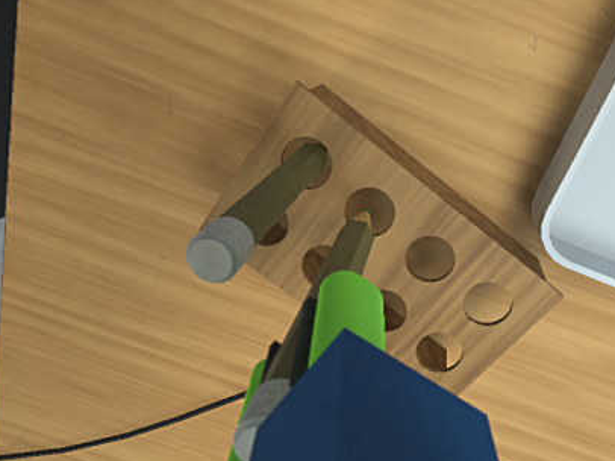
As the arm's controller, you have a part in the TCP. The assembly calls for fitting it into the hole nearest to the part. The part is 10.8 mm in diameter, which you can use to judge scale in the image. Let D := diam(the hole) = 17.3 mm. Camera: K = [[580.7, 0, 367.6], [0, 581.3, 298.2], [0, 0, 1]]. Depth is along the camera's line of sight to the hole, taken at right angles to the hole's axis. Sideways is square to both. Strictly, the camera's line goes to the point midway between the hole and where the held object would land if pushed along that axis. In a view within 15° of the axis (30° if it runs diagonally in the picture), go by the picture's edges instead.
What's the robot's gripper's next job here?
It's lined up and straight, so slide it straight in.
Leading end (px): (367, 210)
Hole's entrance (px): (369, 212)
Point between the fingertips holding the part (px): (315, 336)
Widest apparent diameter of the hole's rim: 51 px
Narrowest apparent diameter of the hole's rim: 49 px
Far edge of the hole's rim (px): (360, 234)
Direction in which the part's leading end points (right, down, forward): [0.12, -0.43, 0.90]
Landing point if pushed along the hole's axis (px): (367, 210)
